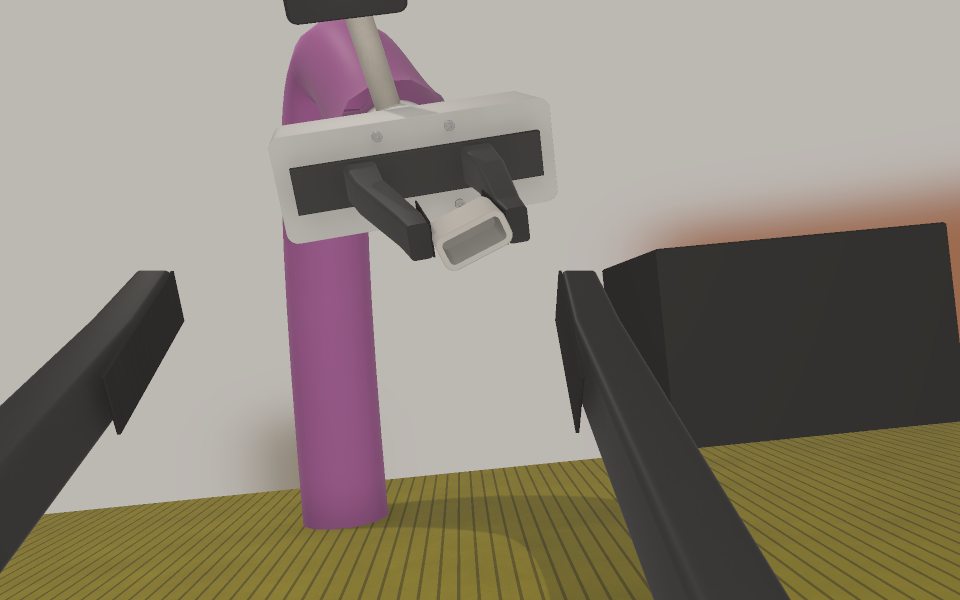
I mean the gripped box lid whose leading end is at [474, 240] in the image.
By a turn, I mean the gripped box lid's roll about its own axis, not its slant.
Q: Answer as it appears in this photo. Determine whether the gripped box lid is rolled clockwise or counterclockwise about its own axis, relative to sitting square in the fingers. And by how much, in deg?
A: counterclockwise, 19°

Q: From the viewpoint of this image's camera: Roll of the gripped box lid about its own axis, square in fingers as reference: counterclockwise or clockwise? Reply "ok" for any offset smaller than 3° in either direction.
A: counterclockwise

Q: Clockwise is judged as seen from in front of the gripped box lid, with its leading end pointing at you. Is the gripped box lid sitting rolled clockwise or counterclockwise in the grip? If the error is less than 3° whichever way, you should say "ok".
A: counterclockwise
